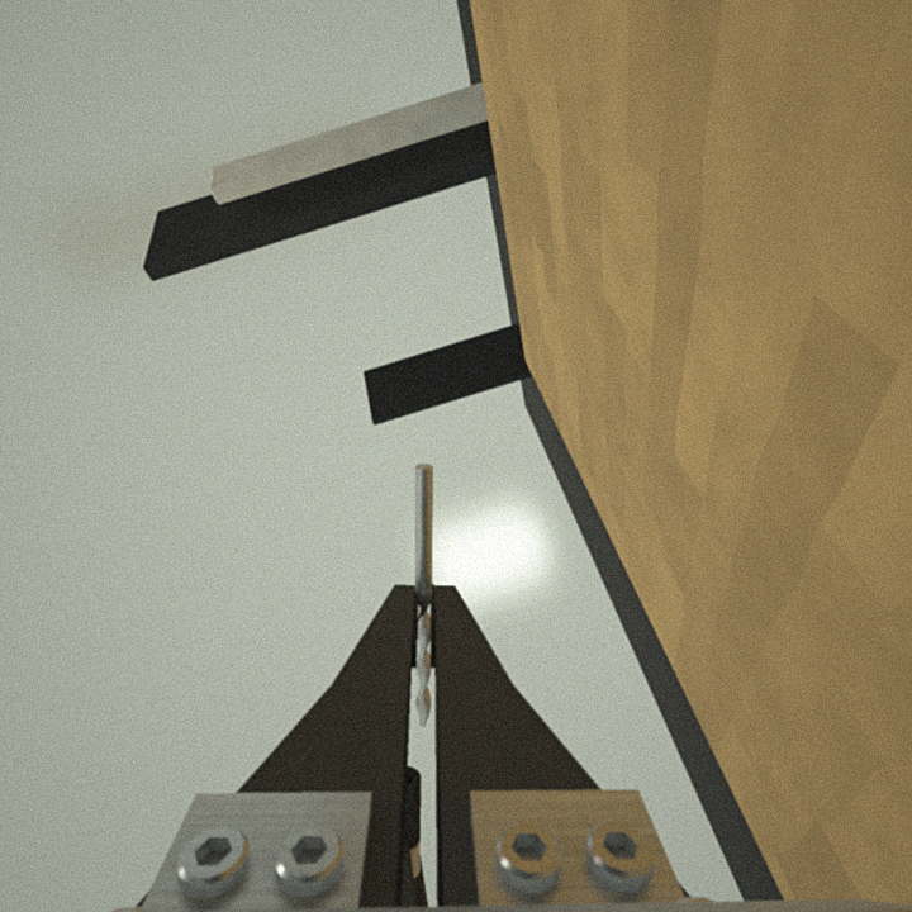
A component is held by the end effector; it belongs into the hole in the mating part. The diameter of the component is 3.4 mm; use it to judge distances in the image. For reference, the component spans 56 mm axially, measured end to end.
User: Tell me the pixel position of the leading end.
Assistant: [423, 722]

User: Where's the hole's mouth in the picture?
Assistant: [404, 778]

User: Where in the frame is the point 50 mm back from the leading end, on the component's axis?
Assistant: [424, 496]

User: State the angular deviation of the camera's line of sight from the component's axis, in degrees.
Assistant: 52°

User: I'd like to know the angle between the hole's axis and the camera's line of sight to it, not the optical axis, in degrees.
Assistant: 48°

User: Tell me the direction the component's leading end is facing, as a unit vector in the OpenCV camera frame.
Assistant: [-0.02, 0.97, 0.24]

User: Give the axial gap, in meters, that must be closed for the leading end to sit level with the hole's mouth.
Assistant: 0.011 m

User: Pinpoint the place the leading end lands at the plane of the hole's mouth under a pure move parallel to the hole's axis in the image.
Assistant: [422, 766]

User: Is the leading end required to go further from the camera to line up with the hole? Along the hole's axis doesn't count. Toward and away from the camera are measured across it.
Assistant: No

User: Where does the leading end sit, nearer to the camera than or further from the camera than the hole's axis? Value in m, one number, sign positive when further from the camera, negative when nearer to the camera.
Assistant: 0.003

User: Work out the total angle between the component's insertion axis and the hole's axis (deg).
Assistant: 0°
